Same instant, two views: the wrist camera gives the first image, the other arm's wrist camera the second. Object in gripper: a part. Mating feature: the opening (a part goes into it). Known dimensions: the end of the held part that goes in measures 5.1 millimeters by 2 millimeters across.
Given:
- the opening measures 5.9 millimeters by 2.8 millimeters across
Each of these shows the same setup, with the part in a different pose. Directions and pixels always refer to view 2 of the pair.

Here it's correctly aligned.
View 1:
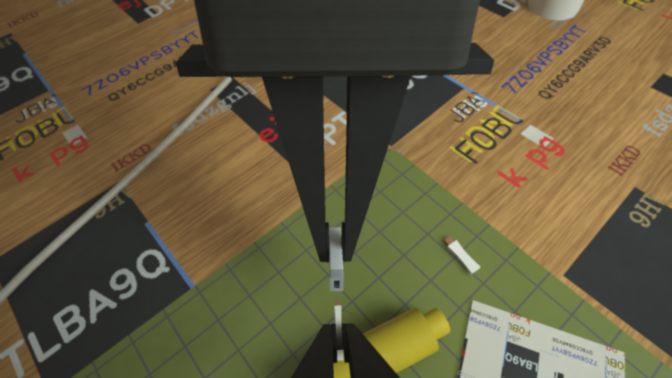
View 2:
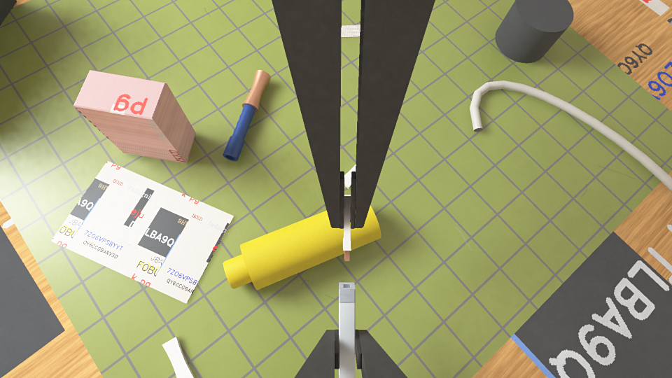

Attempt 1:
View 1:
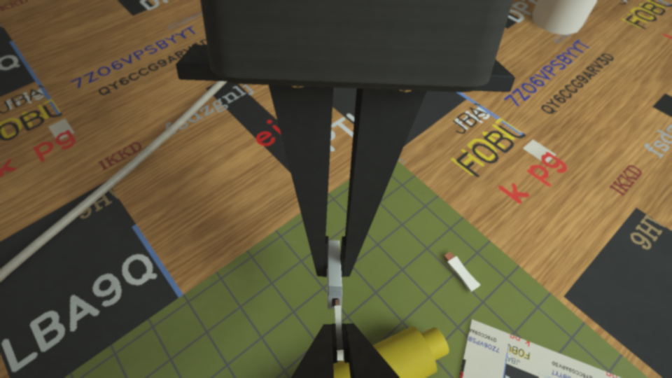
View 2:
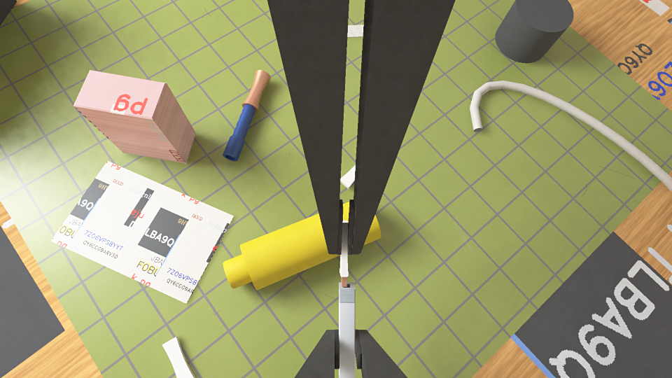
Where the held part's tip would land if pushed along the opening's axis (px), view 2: [343, 285]
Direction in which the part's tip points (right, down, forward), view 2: [0.00, 1.00, 0.04]
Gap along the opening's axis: 0.1 mm
